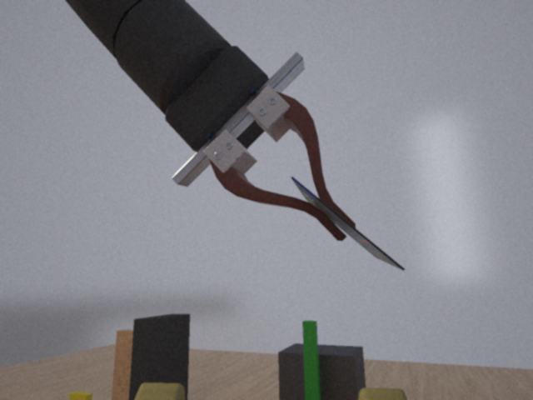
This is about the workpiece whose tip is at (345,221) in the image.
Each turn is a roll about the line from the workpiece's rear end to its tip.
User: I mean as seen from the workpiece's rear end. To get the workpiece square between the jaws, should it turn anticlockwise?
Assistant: Yes
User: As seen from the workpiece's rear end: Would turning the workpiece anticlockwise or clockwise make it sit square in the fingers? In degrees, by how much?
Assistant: 6° anticlockwise
